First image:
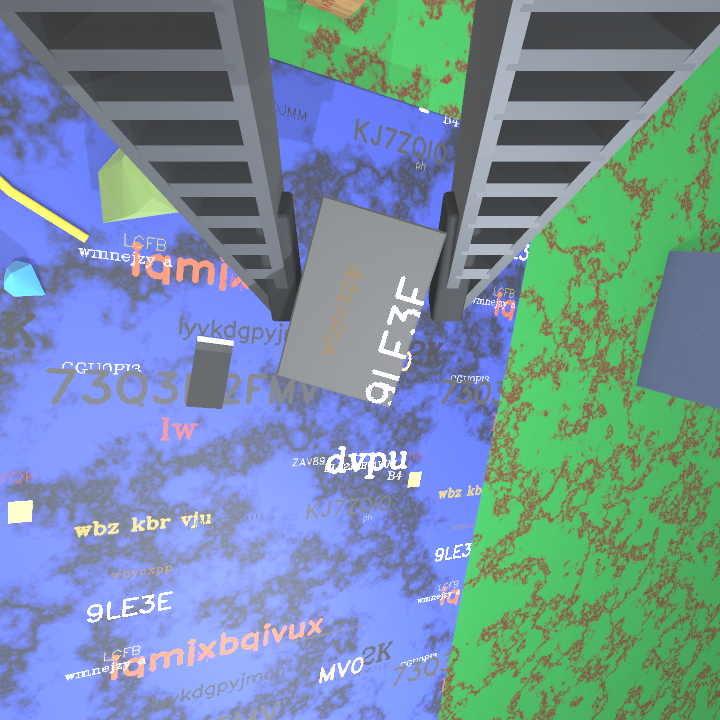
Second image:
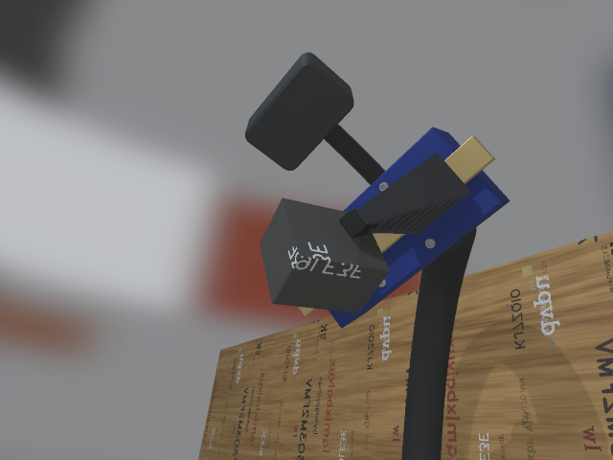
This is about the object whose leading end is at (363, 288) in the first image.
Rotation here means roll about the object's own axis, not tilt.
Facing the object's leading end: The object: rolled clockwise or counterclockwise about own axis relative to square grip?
counterclockwise

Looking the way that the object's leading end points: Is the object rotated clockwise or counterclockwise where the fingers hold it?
clockwise
